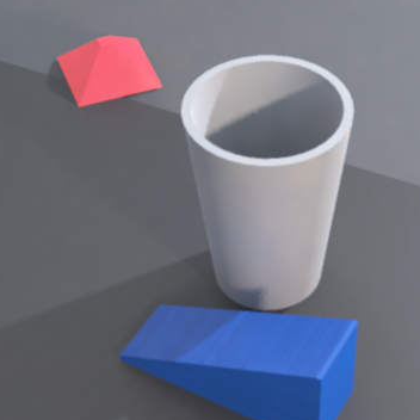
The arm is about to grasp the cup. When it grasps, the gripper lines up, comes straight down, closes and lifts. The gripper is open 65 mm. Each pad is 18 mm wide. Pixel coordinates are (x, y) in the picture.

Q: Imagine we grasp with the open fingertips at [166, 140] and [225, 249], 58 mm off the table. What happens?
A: It slips out as the fingers close.
